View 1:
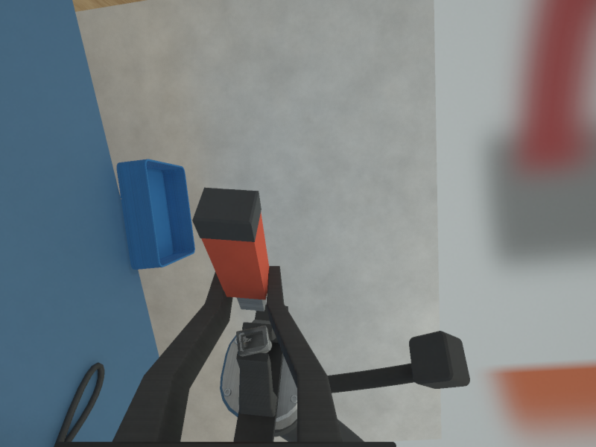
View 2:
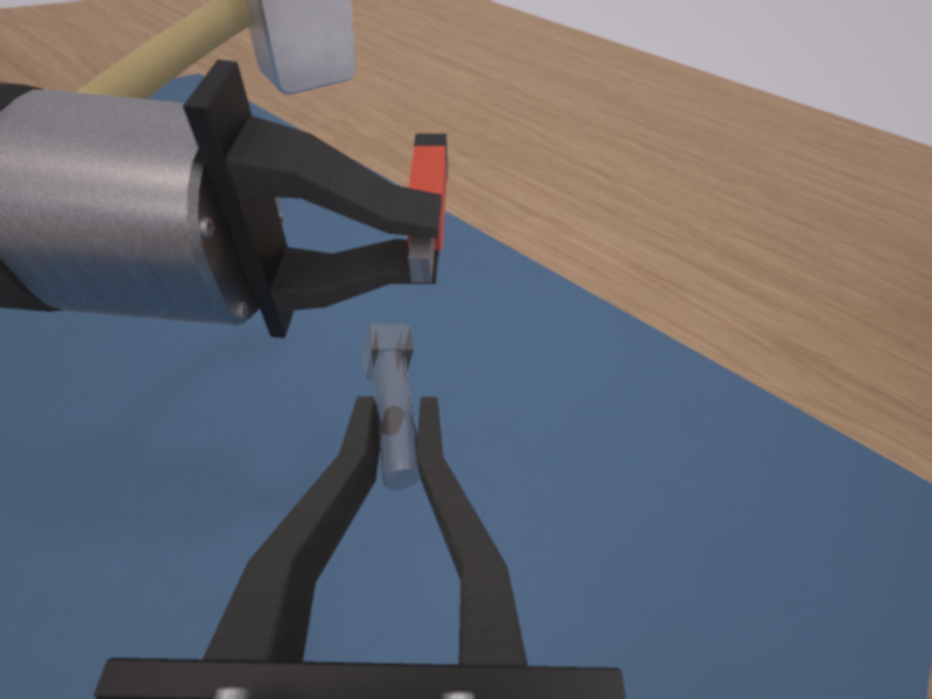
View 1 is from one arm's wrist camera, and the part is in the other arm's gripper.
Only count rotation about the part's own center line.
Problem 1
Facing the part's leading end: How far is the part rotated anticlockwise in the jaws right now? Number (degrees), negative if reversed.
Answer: 16.6
